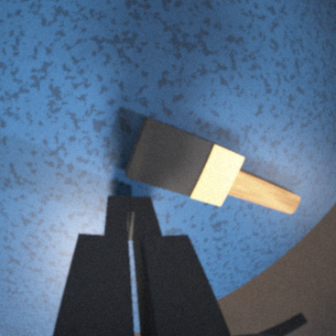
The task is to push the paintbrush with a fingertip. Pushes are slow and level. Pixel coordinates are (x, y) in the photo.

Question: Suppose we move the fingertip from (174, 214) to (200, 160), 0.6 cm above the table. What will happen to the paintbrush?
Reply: It slides, and turns clockwise by about 25° (seen from above).
